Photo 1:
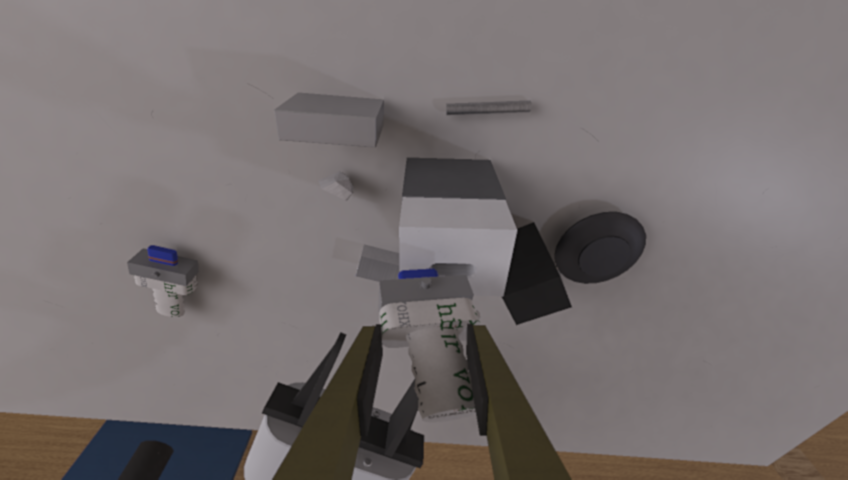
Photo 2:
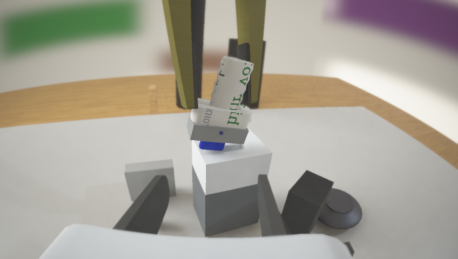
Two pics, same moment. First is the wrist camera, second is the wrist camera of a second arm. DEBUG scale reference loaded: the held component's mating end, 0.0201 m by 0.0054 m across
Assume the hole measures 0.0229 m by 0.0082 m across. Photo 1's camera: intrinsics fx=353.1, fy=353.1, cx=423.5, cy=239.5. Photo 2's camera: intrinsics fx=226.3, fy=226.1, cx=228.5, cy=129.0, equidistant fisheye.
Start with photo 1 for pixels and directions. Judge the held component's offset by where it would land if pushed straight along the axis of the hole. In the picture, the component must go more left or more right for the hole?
More right
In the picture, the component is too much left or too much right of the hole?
Too much left
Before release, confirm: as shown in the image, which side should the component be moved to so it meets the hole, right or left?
Right
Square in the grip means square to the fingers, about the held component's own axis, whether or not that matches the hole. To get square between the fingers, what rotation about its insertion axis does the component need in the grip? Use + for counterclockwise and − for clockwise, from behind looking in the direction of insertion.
7°
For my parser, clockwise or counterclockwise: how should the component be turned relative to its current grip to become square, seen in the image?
counterclockwise
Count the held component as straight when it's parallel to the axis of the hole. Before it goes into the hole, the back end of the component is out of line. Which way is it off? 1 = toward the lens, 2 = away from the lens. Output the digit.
2
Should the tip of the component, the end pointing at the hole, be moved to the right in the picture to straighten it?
Yes
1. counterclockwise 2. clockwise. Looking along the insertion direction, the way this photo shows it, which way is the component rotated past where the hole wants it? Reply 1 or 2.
2
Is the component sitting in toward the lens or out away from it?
in
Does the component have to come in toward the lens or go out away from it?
out
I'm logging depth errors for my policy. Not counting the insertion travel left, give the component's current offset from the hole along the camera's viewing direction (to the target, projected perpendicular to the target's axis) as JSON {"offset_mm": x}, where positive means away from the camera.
{"offset_mm": -1.1}
